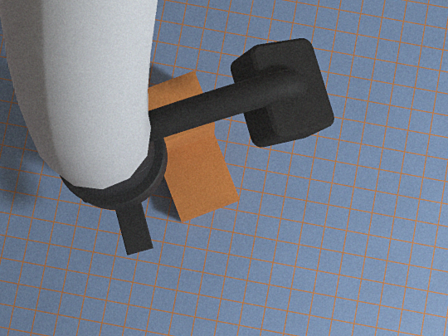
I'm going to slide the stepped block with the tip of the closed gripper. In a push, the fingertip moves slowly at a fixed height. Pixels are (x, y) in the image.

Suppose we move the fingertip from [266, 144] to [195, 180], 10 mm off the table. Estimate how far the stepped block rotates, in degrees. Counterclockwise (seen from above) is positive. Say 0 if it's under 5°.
-37
